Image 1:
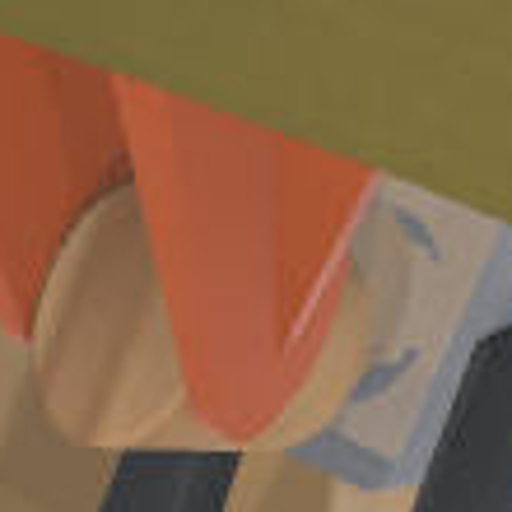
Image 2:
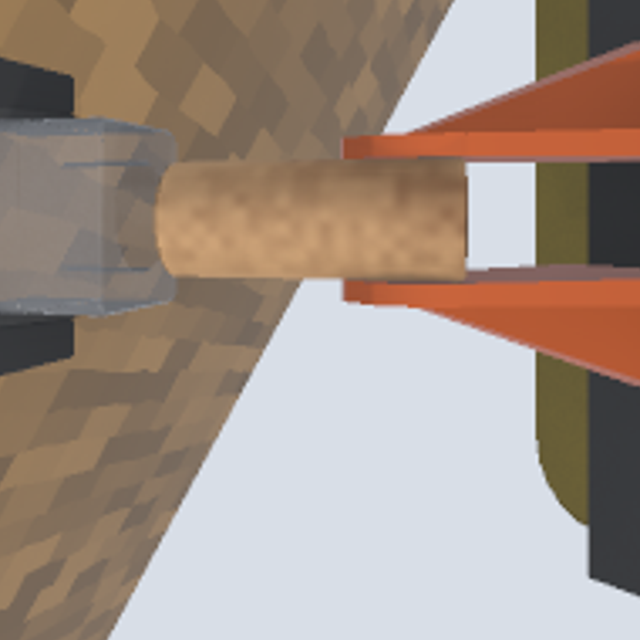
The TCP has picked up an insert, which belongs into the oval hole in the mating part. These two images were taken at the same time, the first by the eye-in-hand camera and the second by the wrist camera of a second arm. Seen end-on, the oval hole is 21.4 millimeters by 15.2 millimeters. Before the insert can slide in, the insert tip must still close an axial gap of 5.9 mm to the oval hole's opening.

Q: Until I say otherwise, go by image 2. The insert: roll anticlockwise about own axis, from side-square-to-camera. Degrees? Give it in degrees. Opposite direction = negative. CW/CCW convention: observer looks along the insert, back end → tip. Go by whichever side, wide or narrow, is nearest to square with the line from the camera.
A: 1
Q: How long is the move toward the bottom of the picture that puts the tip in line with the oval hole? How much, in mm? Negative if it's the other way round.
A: -0.3
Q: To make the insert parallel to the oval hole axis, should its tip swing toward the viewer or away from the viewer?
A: away
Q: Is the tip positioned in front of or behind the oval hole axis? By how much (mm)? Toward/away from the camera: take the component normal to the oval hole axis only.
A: 5.0 mm in front
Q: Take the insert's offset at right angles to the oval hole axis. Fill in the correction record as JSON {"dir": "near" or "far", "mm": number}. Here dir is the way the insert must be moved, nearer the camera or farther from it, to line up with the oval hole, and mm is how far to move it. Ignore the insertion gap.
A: {"dir": "far", "mm": 5.0}
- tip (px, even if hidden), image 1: (291, 345)
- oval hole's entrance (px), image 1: (330, 298)
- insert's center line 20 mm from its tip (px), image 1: (208, 326)
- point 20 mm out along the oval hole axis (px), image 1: (250, 285)
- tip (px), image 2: (173, 219)
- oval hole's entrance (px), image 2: (142, 216)
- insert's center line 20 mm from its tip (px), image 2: (331, 219)
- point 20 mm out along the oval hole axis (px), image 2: (290, 216)
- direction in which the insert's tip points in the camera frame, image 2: [-0.93, 0.00, 0.36]
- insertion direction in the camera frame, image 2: [-0.91, 0.00, 0.41]
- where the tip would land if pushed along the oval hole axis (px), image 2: (130, 219)
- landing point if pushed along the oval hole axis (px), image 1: (312, 346)
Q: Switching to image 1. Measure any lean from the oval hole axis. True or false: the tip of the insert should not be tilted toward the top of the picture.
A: False
